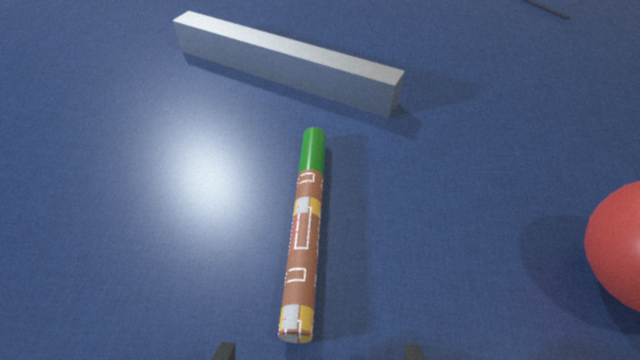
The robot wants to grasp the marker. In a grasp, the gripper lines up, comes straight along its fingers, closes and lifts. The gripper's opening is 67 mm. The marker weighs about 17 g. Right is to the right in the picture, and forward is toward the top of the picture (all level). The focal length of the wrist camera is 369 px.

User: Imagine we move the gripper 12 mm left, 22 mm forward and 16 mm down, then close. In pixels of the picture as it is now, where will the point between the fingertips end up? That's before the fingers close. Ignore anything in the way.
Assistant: (293, 319)

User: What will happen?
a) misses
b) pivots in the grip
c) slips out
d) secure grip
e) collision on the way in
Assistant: d

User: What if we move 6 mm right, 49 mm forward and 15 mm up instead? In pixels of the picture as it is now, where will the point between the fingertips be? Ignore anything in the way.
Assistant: (333, 235)

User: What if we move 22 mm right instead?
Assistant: (374, 359)
